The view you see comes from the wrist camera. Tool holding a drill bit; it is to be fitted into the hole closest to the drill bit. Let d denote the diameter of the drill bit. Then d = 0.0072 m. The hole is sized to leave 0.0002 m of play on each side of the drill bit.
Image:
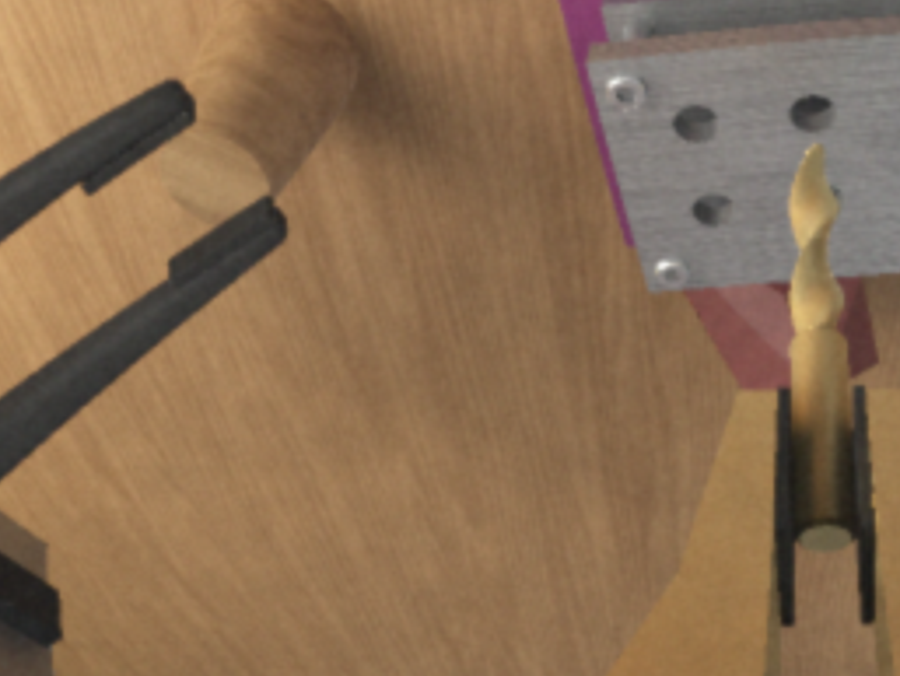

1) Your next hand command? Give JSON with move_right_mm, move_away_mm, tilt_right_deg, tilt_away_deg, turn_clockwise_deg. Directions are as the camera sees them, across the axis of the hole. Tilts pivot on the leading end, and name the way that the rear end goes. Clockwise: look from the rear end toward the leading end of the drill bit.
{"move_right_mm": 0.0, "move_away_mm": 0.0, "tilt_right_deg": 0, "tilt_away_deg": 0, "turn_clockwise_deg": 0}
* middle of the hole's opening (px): (813, 114)
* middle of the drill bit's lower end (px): (813, 161)
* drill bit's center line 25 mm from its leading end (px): (816, 282)
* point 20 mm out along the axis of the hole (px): (814, 199)

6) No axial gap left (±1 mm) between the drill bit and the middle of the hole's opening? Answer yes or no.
no
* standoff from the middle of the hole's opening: 12 mm
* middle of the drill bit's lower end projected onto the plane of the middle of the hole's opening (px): (813, 114)
